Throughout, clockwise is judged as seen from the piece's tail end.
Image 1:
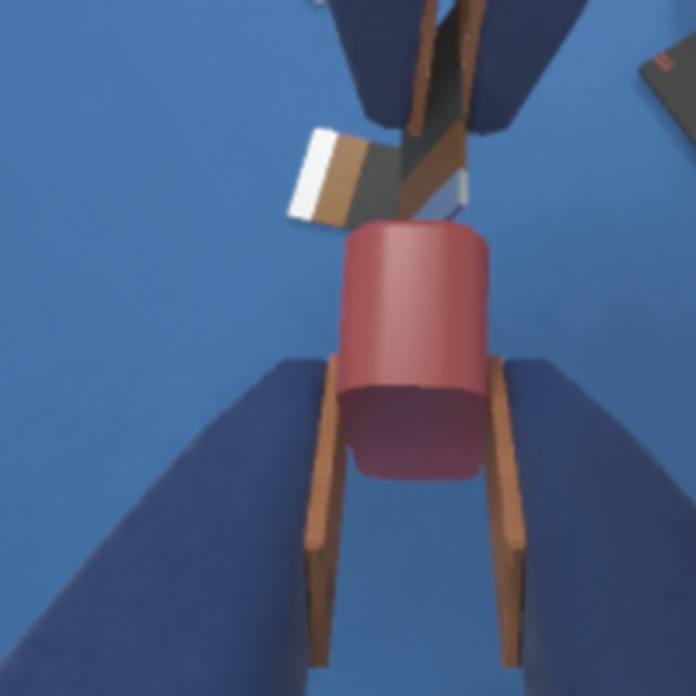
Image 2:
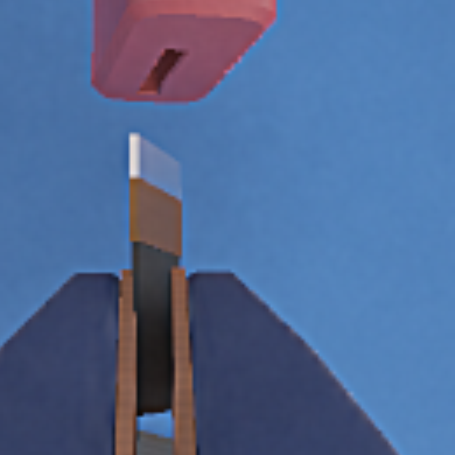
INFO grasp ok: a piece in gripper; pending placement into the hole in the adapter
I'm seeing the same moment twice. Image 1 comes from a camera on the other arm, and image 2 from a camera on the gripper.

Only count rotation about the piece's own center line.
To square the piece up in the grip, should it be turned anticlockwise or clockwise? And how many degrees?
15 deg clockwise
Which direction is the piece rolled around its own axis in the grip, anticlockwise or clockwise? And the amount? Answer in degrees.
15 deg anticlockwise
